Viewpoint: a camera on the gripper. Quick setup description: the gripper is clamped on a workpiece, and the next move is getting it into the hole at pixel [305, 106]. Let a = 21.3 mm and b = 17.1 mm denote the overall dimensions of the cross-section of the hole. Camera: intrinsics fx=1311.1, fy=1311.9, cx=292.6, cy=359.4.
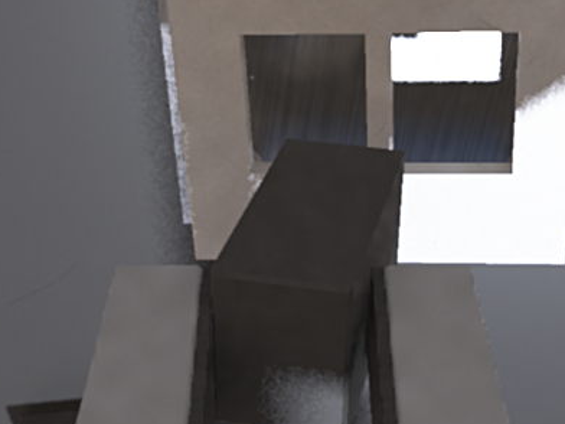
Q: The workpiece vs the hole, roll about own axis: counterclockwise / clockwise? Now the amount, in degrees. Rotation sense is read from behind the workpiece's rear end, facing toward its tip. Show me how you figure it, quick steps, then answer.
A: Across its tip, its midline runs from (290, 205) to (397, 218)
Matched to the hole, that would run from (290, 208) to (397, 215)
So it's rolled about 3° clockwise
Answer: Clockwise, 3 degrees
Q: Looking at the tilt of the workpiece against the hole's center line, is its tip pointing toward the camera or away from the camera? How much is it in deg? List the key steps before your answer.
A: Tip at (343, 211)
30 mm back along its center line: (294, 323)
If it were straight, that would be at (324, 343)
The difference has a component of 12.6 px toward the camera
At about 7.01 px/mm, that's 12.6 / 7.01 = 1.8 mm
Its rear end leans asin(1.8 / 30) = 3° that way, so its tip points away from the camera
Answer: Away, 3 degrees
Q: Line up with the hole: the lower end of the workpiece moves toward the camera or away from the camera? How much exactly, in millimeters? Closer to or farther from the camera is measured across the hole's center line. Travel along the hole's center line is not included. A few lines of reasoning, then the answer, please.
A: Tip at (343, 211), hole at (305, 106)
Gap along the axis ≈ 14.9 mm
Pushed straight in, it lands at (351, 158)
Its miss has a component of 43.7 px away from the camera
Scale that way ≈ 6.38 px/mm
Offset = 43.7 / 6.38 = 6.8 mm
Answer: Toward, 6.8 mm
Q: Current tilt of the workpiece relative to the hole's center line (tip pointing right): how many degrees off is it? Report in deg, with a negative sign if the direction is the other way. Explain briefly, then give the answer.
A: Tip at (343, 211)
30 mm back along its center line: (294, 323)
If it were straight, that would be at (324, 343)
The difference has a component of 33.2 px left
At about 8.67 px/mm, that's 33.2 / 8.67 = 3.8 mm
Its rear end leans asin(3.8 / 30) = 7° that way, so its tip points right
Answer: 7
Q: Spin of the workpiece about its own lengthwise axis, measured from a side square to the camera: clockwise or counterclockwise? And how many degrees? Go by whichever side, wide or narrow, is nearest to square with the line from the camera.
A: Counterclockwise, 19 degrees
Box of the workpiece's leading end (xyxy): [289, 140, 401, 279]
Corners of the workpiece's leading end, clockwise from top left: (291, 140), (401, 152), (393, 279), (289, 267)
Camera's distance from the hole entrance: 18.7 cm
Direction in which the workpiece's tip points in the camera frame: [0.22, -0.52, 0.82]
